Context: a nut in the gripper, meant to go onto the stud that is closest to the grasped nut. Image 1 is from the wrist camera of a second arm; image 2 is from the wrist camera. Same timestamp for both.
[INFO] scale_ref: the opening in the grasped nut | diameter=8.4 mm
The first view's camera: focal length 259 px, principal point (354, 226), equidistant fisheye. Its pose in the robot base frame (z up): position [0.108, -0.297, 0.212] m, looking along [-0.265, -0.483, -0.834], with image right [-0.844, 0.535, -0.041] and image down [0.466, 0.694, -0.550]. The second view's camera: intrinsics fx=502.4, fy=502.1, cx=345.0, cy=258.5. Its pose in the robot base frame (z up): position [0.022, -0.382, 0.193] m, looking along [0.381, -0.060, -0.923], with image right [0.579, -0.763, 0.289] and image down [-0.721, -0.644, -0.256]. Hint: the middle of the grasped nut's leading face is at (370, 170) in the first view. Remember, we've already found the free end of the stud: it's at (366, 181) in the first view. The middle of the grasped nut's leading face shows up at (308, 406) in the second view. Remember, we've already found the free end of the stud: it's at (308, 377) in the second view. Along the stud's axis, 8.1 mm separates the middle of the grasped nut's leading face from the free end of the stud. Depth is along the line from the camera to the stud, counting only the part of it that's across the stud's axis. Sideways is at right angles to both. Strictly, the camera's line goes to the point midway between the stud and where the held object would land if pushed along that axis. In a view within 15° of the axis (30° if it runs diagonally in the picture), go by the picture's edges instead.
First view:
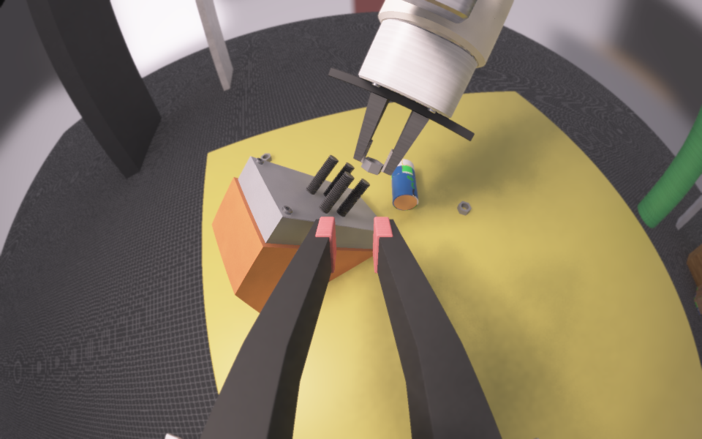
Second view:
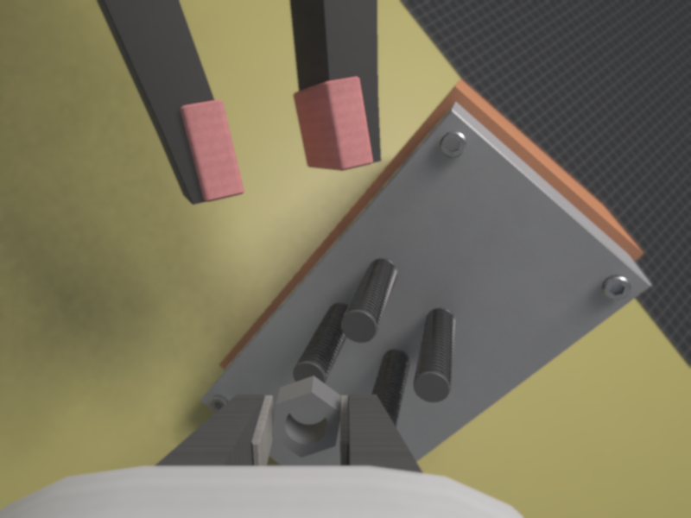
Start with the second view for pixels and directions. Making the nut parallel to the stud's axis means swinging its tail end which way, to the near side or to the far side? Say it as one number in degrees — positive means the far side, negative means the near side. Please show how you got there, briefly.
Leading end at (308, 406)
10 mm back along its center line: (304, 435)
If it were straight, that would be at (292, 439)
The difference has a component of 8.2 px to the near side
At about 3.92 px/mm, that's 8.2 / 3.92 = 2.1 mm
Its tail end leans asin(2.1 / 10) = 12° that way, so its leading end points to the far side
Answer: 12

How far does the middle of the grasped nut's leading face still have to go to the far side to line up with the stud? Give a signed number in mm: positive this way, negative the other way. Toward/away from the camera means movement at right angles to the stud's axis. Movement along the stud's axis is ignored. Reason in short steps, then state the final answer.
The second view: leading end at (308, 406), stud at (308, 377)
The first view: leading end at (370, 170), stud at (366, 181)
Let g be the gap along the axis, d the offset away from the second view's camera, and s the offset to the right in the second view
s ≈ 2.9 mm
In the second view it looks 5.3 mm out along the axis: 0.63 g + 0.77 d - 0.02 s = 5.3
In the first view it looks 8.2 mm out along the axis: 0.98 g + 0.2 d + 0.07 s = 8.2
Solving: g = 8.1 mm, d = 0.3 mm
Answer: -0.3

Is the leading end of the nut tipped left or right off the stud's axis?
Left

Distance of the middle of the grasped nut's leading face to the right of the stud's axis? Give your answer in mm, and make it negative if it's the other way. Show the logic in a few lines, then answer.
Leading end at (308, 406), stud at (308, 377)
Gap along the axis ≈ 8.1 mm
Pushed straight on, it lands at (319, 383)
Its miss has a component of 12.8 px right
Scale that way ≈ 4.48 px/mm
Offset = 12.8 / 4.48 = 2.9 mm
Answer: 2.9
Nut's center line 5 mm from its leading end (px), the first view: (373, 163)
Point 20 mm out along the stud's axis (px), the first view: (384, 159)
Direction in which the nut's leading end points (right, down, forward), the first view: [-0.38, 0.79, 0.49]
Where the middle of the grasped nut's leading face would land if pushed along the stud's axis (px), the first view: (363, 179)

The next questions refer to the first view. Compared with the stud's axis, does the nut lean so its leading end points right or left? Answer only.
Right

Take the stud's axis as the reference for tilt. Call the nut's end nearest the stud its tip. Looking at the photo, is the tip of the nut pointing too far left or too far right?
It's pointing too far right.

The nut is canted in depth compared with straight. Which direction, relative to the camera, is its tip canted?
Away from the camera

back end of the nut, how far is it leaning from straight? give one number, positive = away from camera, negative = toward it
-8°
